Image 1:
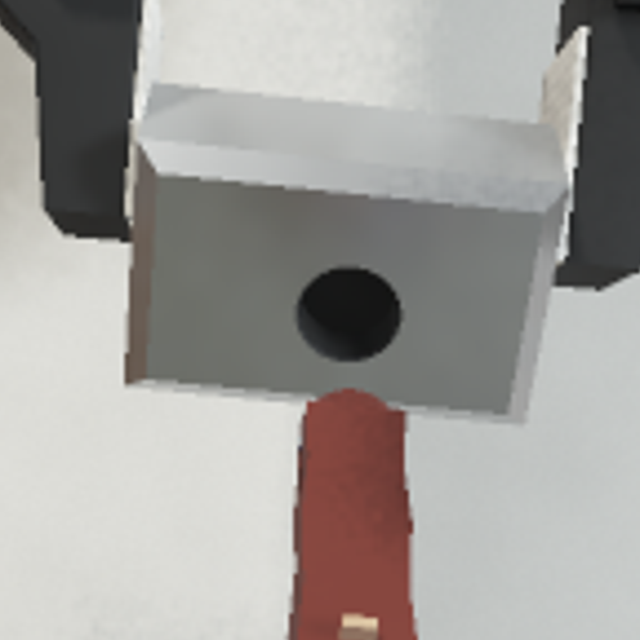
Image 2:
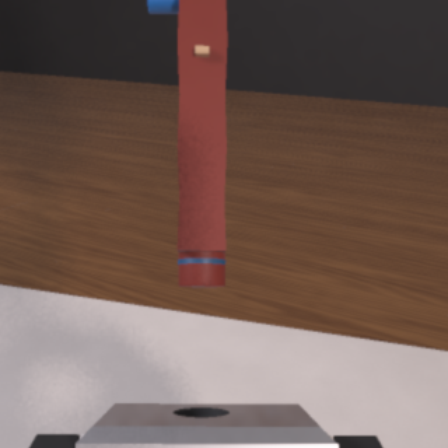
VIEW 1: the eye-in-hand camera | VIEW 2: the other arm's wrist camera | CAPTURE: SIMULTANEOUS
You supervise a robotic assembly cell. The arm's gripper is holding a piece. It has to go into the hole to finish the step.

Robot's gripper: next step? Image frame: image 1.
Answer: It's lined up and straight, so slide it straight in.
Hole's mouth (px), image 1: (348, 315)
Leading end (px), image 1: (348, 429)
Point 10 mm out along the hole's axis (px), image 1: (348, 369)
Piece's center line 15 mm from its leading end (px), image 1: (348, 535)
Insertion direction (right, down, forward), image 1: [0.00, -0.54, 0.84]
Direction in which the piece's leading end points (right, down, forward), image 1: [0.00, -0.54, 0.84]
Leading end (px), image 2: (201, 286)
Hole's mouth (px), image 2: (201, 412)
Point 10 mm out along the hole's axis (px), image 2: (201, 349)
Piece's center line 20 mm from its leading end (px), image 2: (202, 158)
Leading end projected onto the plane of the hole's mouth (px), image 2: (201, 412)
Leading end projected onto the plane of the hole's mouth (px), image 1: (348, 315)
